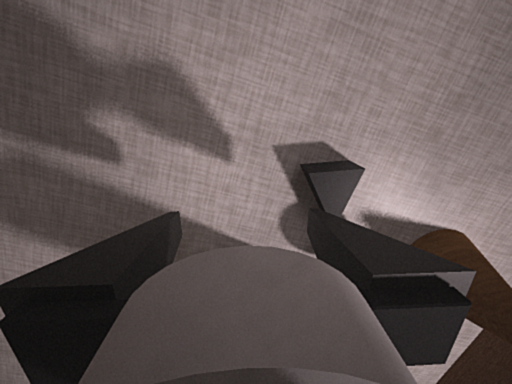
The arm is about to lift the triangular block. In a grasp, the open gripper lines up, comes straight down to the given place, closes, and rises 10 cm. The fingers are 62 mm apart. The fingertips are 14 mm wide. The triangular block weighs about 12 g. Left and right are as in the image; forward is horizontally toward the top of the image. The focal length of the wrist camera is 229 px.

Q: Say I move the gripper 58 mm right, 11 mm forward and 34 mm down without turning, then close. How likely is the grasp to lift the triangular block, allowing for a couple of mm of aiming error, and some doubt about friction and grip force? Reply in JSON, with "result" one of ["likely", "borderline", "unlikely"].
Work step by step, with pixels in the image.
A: Open fingertips: [288, 178] and [385, 177]
Their height above the table: 11 mm
Way in: clear.
The fingers overlap it by 11 mm from their tips.
Width at the pads: 32 mm
Once gripped, the pads press on it head-on.
Weight: about 12 g
Center of mass: [329, 185], 6 mm horizontally from the middle of where it's gripped
The pads can hold that.
Answer: {"result": "likely"}

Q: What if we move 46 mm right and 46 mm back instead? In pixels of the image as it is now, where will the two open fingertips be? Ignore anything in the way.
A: [272, 293] and [379, 289]

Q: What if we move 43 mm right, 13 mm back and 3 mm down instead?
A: [268, 239] and [383, 236]

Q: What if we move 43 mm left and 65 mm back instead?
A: [117, 324] and [226, 319]

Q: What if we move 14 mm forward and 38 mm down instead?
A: [194, 174] and [294, 172]

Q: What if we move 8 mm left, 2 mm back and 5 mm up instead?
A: [162, 232] and [294, 228]

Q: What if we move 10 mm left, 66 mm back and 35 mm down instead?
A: [189, 280] and [274, 277]
